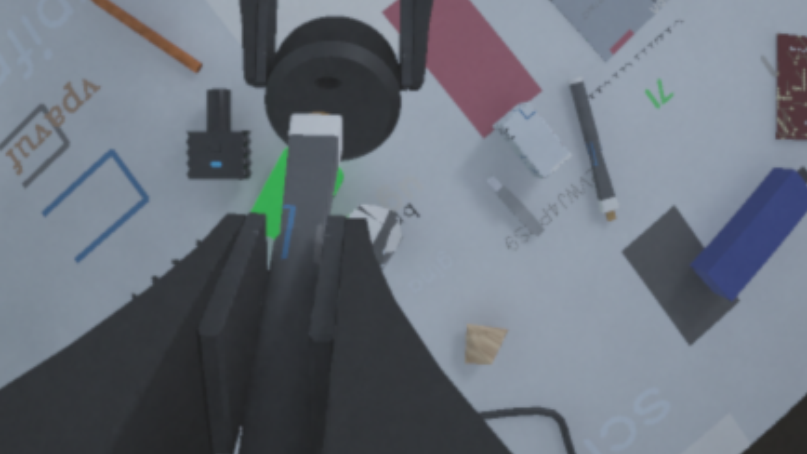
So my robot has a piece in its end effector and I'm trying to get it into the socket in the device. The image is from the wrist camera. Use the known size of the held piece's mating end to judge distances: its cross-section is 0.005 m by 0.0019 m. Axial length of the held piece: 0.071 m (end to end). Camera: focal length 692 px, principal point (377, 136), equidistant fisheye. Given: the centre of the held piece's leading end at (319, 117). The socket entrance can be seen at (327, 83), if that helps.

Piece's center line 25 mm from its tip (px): (306, 205)
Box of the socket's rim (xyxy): [314, 77, 341, 89]
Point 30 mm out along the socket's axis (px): (317, 167)
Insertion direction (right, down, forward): [0.00, -0.52, 0.85]
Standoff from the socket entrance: 19.5 mm
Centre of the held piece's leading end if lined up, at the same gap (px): (321, 133)
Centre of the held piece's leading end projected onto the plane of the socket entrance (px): (326, 68)
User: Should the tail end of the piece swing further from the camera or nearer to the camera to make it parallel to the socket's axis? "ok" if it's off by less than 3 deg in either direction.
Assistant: ok
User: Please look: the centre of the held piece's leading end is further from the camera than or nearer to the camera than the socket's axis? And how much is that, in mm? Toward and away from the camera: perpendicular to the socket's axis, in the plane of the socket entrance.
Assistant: 3.2 mm nearer
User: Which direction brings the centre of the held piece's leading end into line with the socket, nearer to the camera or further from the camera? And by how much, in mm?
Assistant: 3.2 mm further
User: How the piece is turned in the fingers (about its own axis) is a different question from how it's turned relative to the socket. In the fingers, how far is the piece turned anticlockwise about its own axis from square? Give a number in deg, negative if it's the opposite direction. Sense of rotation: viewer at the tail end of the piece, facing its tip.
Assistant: 0
